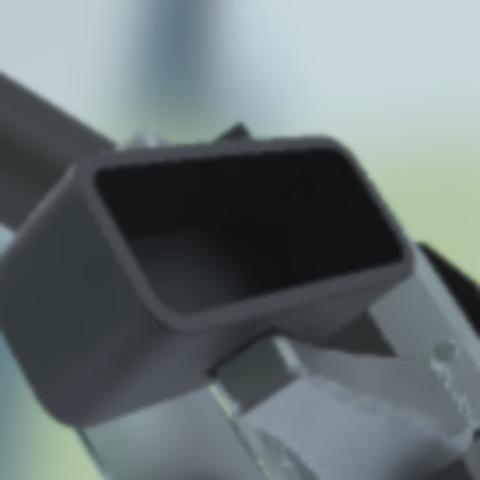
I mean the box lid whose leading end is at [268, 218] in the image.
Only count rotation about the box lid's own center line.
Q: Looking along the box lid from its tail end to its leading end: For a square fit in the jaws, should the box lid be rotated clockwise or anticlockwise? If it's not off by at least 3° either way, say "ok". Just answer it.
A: ok

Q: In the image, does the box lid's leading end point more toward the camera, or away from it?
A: Toward

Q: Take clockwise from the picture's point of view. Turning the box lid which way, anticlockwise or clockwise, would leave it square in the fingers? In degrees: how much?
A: 0°
